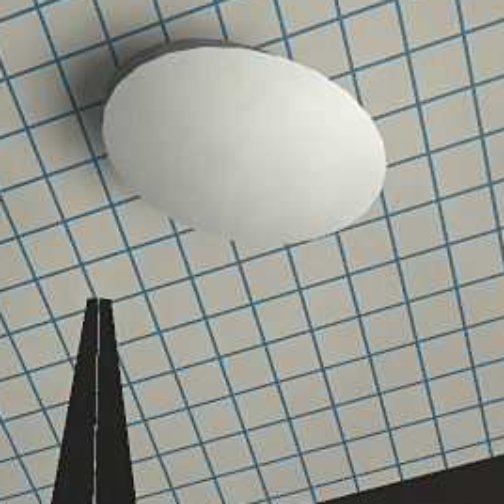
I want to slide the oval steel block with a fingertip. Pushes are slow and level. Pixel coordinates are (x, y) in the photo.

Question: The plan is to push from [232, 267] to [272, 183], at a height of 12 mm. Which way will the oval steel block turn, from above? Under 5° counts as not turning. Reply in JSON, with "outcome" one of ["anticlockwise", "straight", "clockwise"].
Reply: {"outcome": "anticlockwise"}
